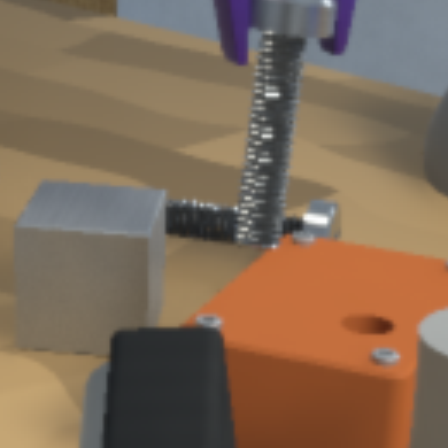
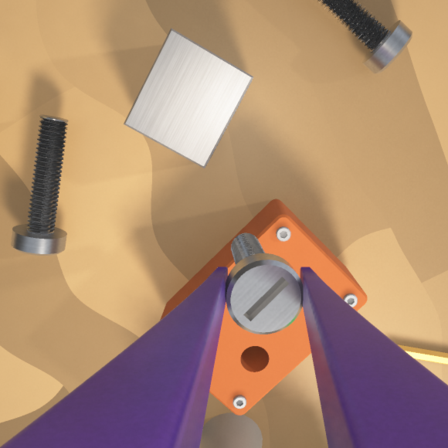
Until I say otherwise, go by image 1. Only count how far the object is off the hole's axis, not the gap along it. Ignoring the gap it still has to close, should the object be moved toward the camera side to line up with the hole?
Yes
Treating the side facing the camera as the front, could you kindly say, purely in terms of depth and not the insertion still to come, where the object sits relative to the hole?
Behind it
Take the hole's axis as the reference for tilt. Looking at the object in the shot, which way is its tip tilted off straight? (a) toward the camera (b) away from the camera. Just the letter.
a
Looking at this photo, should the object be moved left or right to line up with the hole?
It should be moved right.
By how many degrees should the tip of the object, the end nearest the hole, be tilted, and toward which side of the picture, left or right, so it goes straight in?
4° to the right
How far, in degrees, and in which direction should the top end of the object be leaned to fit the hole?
4° to the left
